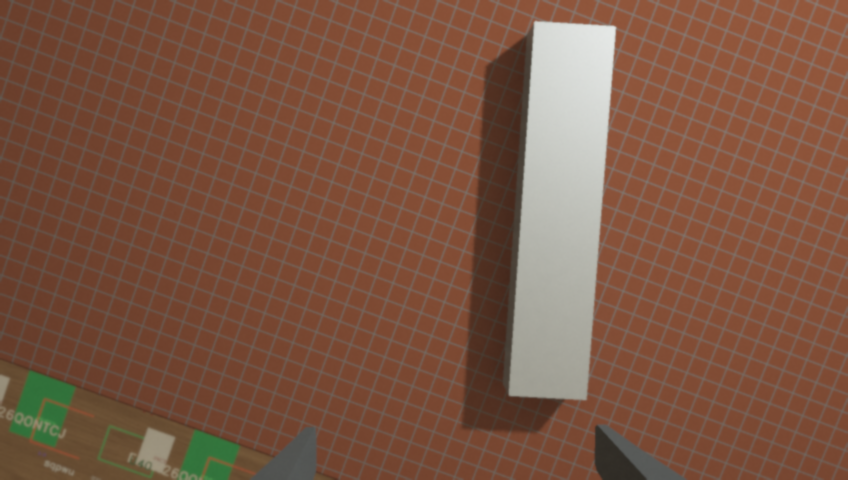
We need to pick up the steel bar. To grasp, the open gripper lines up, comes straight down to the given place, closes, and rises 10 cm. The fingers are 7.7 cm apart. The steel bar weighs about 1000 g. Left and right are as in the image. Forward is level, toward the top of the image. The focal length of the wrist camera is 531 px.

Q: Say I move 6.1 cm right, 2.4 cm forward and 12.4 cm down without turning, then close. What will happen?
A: It swings in the fingers, since they grip too far from its center of mass.

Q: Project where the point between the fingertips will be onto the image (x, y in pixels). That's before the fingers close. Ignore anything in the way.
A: [559, 292]

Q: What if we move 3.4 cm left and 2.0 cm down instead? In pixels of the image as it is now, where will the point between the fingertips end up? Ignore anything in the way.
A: [342, 418]

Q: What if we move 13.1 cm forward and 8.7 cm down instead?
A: [442, 55]
